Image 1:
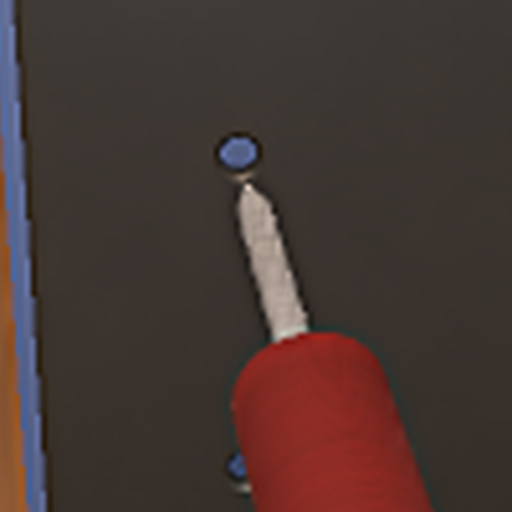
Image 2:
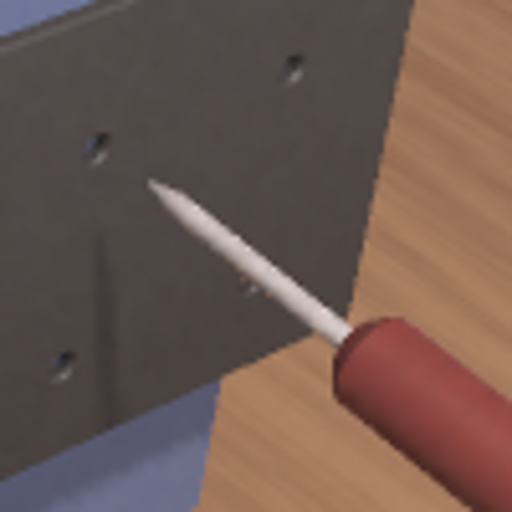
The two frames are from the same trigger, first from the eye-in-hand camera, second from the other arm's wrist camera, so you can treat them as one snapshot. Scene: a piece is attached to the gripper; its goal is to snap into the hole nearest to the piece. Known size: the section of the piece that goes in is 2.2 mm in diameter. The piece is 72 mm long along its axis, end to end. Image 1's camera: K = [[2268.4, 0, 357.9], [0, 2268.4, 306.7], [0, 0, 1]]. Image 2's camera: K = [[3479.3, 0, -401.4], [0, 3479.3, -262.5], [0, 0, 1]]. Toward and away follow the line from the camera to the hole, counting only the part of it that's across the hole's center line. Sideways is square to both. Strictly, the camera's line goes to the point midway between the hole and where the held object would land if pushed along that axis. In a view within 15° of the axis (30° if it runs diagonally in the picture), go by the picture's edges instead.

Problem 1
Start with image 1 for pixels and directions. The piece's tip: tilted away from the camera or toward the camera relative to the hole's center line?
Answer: Toward
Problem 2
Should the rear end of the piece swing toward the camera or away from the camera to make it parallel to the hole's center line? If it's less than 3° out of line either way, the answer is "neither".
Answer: Toward
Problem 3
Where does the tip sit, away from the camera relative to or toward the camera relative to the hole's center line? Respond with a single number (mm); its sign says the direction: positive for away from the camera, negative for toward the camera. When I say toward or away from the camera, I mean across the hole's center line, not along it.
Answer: -0.4
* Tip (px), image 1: (247, 186)
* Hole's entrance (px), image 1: (239, 158)
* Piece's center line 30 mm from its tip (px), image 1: (323, 445)
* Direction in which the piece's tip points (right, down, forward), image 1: [-0.18, -0.52, 0.84]
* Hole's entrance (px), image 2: (97, 150)
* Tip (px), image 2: (148, 182)
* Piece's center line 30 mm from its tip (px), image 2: (413, 394)
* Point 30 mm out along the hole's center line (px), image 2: (344, 334)
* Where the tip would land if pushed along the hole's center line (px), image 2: (99, 145)
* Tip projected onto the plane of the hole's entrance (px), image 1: (241, 152)
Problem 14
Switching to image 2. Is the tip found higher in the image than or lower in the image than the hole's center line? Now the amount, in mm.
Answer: Higher, 0.4 mm
